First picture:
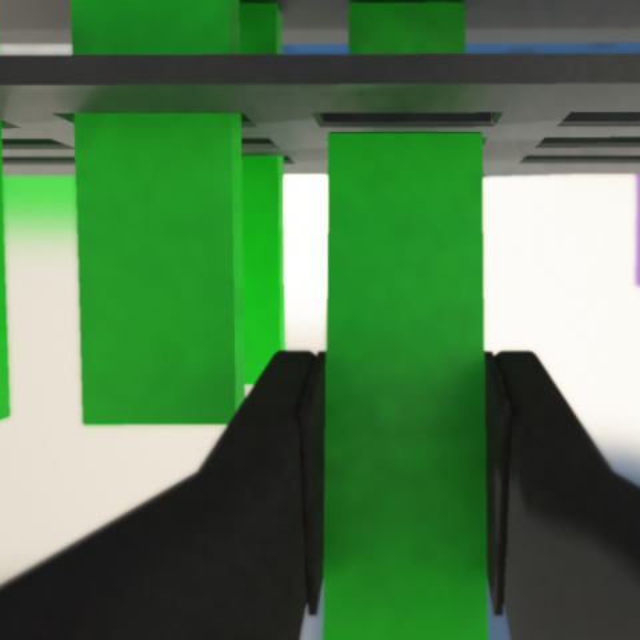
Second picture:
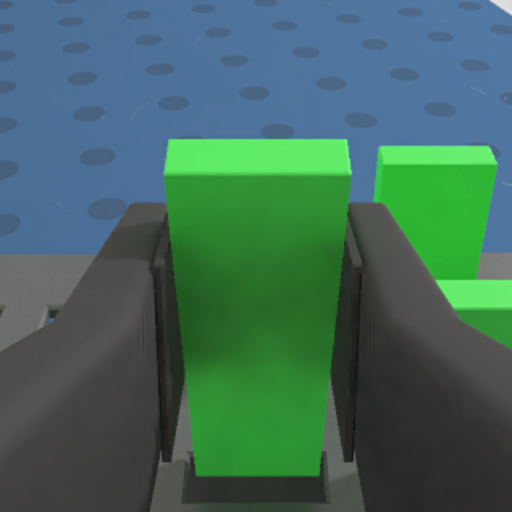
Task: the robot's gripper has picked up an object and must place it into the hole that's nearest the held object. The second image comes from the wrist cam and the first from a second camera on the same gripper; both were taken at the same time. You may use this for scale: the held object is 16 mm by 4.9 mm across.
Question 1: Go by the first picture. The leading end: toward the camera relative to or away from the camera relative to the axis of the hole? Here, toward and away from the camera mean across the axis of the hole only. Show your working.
The first picture: leading end at (405, 139), hole at (407, 120)
The second picture: leading end at (257, 459), hole at (256, 476)
Let g be the gap along the axis, d the offset away from the first picture's camera, and s the offset to the right in the first picture
s ≈ -0.2 mm
In the first picture it looks 2.0 mm out along the axis: 0.98 g + 0.18 d = 2.0
In the second picture it looks 2.2 mm out along the axis: 0.59 g + 0.81 d = 2.2
Solving: g = 1.8 mm, d = 1.4 mm
So: away
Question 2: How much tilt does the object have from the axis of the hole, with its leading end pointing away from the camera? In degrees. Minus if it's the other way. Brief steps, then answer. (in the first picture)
If it were straight, the object would be seen about 81° from end-on
It's seen about 71° from end-on
Its rear end leans 81 - 71 = 10° toward the camera, so its leading end points away from the camera
So: 10
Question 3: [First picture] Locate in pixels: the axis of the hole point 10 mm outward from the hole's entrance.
(407, 216)
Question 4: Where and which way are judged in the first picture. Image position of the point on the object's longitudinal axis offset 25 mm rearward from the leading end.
(405, 374)
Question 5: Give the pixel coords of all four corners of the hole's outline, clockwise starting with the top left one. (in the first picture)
(316, 113), (497, 113), (490, 126), (324, 126)
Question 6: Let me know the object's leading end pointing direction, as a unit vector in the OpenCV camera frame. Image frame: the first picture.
[0.00, -0.99, 0.10]
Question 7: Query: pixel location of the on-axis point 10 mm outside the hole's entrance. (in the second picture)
(255, 425)
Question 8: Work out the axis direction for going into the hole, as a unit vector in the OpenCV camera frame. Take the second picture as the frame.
[0.00, 0.84, 0.54]
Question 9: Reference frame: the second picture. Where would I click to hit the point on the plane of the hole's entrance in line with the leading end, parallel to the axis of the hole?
(257, 467)
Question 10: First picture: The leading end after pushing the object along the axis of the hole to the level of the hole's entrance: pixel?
(405, 122)
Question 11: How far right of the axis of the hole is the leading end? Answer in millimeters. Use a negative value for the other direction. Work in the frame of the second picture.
0.2
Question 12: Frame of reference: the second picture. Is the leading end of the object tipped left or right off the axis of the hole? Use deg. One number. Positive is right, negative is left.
0
